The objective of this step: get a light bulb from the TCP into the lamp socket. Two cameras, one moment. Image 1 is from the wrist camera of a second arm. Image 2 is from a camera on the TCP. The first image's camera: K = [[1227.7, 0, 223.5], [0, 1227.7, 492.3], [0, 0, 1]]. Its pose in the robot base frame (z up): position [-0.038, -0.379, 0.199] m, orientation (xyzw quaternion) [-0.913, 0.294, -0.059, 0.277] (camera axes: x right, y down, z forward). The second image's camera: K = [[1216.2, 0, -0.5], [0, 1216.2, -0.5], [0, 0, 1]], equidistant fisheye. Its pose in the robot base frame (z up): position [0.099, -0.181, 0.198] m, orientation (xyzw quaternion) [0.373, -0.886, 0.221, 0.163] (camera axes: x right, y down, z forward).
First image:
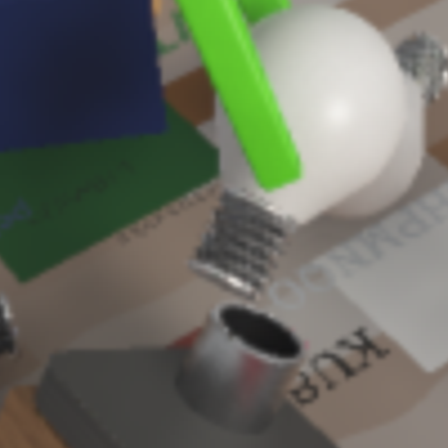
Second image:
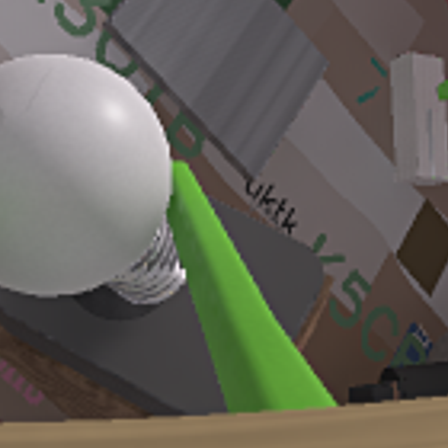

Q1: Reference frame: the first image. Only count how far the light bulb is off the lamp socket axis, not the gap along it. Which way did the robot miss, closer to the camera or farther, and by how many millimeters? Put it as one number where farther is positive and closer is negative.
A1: -3.6 mm
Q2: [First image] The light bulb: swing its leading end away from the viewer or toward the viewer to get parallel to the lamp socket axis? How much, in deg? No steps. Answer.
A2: away, 28°
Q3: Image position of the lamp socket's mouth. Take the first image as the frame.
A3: (260, 331)
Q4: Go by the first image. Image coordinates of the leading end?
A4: (222, 284)
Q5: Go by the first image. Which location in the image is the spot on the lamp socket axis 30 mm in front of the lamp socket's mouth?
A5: (344, 175)
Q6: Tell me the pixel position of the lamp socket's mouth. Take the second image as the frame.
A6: (122, 228)
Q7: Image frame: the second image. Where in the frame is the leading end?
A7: (153, 262)
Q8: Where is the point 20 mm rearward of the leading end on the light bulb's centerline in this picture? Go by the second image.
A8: (92, 211)
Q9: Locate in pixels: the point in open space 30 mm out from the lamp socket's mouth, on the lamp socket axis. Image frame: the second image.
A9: (130, 122)
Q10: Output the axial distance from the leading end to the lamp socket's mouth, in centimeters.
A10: 0.58 cm
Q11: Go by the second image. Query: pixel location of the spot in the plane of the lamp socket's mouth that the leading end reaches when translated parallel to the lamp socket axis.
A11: (151, 279)
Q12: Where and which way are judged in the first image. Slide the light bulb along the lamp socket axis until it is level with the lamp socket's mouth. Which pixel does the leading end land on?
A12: (207, 313)
